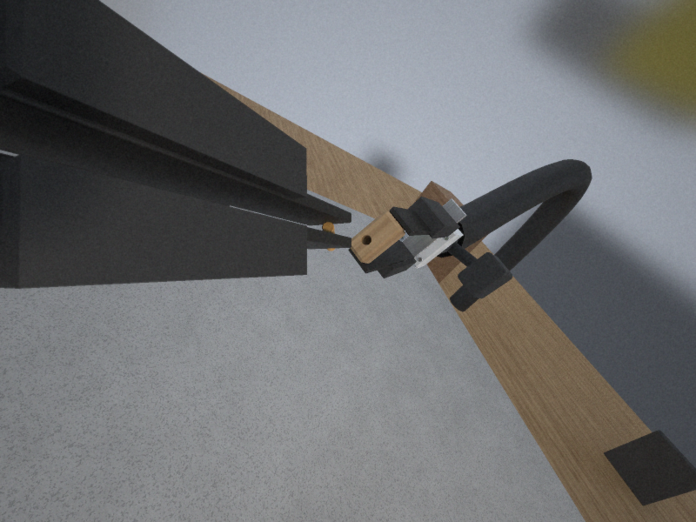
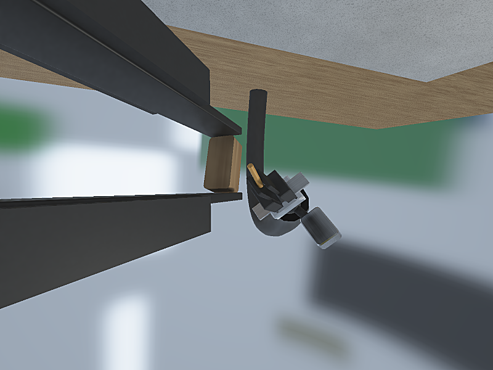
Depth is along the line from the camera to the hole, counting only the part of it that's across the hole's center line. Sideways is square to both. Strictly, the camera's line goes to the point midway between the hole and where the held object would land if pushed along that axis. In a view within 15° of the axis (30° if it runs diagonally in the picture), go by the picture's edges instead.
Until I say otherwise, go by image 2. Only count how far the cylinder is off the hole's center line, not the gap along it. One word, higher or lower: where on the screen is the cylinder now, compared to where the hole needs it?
higher

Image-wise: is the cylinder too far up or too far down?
Too far up

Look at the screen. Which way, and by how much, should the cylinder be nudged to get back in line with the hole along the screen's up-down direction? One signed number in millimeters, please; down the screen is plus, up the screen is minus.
+9.7 mm

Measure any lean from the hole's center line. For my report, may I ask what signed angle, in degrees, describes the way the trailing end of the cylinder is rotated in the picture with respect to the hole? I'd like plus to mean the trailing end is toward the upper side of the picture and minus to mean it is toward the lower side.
-13°

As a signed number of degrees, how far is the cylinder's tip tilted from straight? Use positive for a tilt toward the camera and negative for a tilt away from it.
-17°
